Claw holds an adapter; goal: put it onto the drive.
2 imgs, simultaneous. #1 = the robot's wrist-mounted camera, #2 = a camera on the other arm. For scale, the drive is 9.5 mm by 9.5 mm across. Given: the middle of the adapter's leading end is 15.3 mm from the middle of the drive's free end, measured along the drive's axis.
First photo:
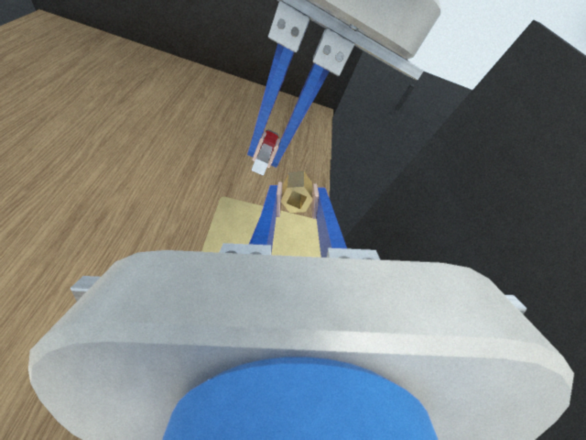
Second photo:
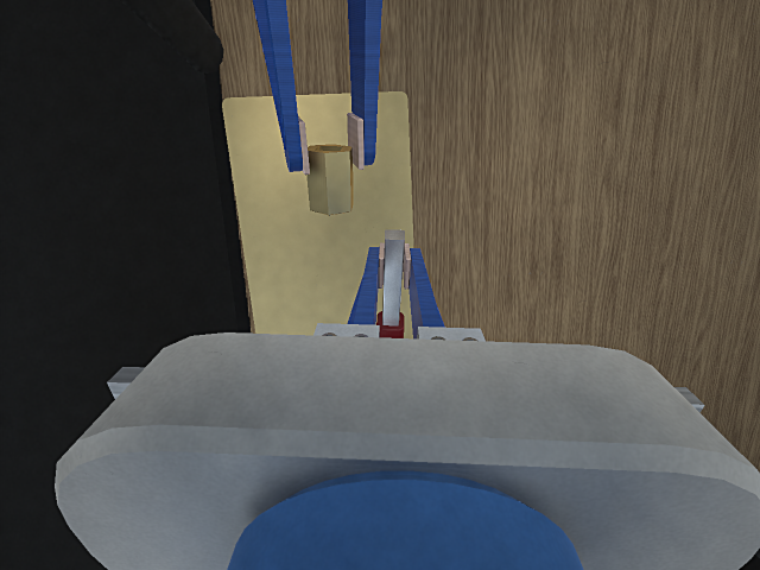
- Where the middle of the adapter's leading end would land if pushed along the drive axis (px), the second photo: (334, 238)
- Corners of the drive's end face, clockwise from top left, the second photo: (385, 229), (404, 230), (405, 240), (384, 239)
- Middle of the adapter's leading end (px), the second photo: (332, 207)
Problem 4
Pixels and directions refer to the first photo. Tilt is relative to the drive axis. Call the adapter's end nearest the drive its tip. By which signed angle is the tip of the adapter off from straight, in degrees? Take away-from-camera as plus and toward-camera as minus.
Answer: -5°
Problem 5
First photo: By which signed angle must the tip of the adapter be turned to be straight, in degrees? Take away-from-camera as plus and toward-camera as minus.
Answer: +5°
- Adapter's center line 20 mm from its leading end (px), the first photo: (296, 196)
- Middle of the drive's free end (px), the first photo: (259, 167)
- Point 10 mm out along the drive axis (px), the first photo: (258, 171)
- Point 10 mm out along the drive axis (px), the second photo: (395, 215)
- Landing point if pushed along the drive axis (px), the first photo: (297, 176)
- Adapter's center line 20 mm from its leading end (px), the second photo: (329, 159)
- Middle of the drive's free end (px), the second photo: (394, 234)
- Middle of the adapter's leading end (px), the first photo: (297, 183)
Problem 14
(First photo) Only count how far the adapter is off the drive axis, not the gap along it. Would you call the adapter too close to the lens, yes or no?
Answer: No
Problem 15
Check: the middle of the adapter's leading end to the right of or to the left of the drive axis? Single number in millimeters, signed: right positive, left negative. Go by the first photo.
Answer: 28.3
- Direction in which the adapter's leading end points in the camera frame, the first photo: [0.04, -0.54, 0.84]
